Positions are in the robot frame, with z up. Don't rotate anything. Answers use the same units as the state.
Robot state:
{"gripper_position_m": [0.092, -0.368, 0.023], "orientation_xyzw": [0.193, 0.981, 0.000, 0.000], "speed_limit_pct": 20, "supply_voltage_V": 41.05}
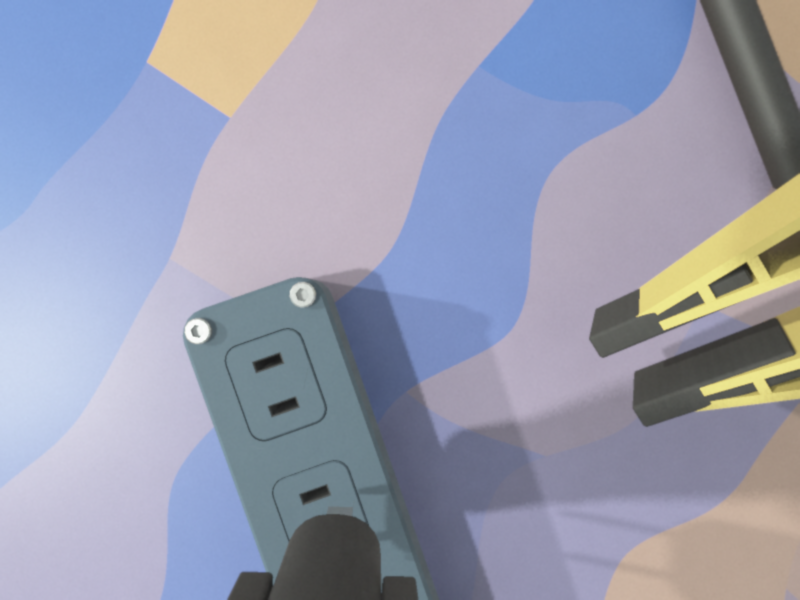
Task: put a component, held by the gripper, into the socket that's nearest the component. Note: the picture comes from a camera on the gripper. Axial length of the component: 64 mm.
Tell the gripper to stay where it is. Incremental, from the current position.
[0.000, 0.000, 0.000]
